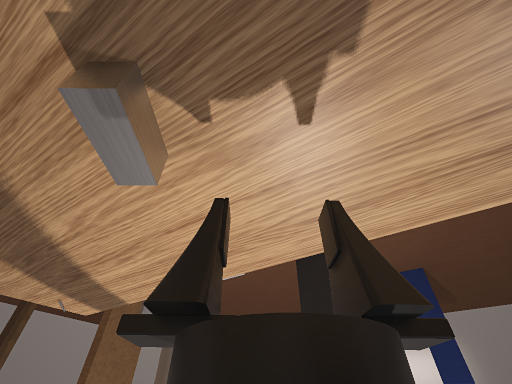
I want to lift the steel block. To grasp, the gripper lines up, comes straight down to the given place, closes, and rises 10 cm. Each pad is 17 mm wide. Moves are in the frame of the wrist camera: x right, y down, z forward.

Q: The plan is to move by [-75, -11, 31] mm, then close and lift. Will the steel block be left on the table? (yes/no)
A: yes
